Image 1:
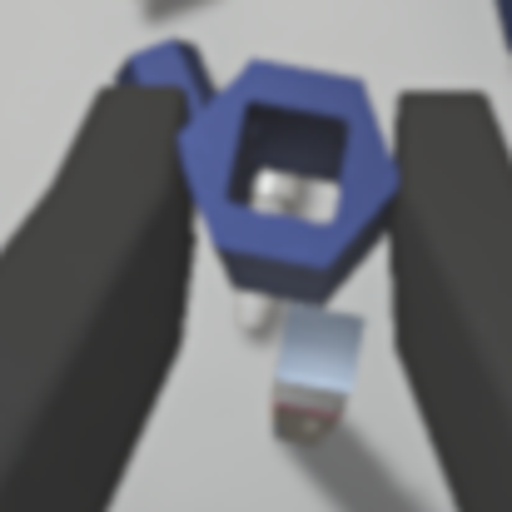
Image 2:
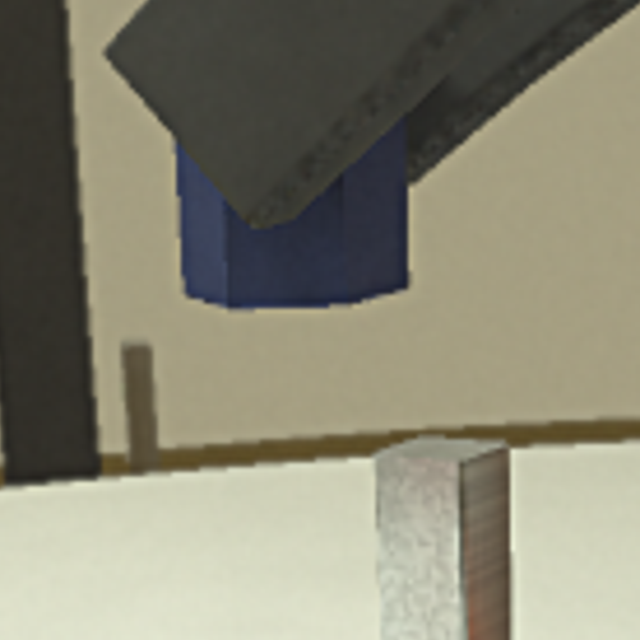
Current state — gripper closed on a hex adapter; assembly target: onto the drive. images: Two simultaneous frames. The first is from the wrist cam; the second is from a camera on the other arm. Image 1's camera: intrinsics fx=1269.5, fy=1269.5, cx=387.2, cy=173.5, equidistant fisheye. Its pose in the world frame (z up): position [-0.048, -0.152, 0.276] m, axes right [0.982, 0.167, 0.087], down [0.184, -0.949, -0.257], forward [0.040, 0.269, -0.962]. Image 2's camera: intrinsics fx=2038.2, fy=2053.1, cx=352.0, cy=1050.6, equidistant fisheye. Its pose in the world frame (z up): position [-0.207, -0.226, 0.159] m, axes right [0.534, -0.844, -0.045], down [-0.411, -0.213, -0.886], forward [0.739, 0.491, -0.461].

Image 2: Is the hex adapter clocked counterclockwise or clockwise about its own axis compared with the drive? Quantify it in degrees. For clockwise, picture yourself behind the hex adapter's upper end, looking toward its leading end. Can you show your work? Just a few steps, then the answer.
Across its leading end, its midline runs from (216, 288) to (379, 298)
Matched to the drive, that would run from (216, 289) to (380, 298)
So it's rolled about 1° clockwise
Final answer: clockwise, 1°
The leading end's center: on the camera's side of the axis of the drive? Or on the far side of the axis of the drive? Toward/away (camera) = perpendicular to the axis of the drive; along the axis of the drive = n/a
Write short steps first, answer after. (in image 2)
Leading end at (295, 293), drive at (441, 448)
Gap along the axis ≈ 14.8 mm
Pushed straight on, it lands at (304, 451)
Its miss has a component of 2.7 px away from the camera
Scale that way ≈ 2.0 px/mm
Offset = 2.7 / 2.0 = 1.4 mm
Final answer: far side
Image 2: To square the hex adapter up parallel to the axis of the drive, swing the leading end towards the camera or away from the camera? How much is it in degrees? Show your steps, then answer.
If it were straight, the hex adapter would be seen about 84° from end-on
It's seen about 81° from end-on
Its upper end leans 84 - 81 = 3° towards the camera, so its leading end points away from the camera
Final answer: towards, 3°
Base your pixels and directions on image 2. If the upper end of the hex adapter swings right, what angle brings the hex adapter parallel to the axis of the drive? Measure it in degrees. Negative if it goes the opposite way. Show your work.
Leading end at (295, 293)
10 mm back along its center line: (291, 185)
If it were straight, that would be at (290, 184)
The difference has a component of 1.2 px right
At about 11.17 px/mm, that's 1.2 / 11.17 = 0.1 mm
Its upper end leans asin(0.1 / 10) = 1° that way, so its leading end points left
Final answer: -1
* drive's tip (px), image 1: (320, 347)
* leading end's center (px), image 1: (294, 221)
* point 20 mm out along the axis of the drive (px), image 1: (327, 324)
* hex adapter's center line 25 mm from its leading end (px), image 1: (288, 168)
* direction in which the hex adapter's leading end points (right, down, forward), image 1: [-0.05, 0.23, 0.97]
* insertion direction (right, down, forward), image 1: [-0.09, 0.26, 0.96]
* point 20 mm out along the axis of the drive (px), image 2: (434, 232)
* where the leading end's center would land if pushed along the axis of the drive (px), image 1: (292, 248)
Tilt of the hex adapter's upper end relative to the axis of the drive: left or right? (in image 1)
left
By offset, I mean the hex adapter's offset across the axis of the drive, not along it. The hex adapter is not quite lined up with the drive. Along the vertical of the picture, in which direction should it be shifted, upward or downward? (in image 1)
Downward
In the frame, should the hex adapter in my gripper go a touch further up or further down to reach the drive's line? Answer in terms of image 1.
down
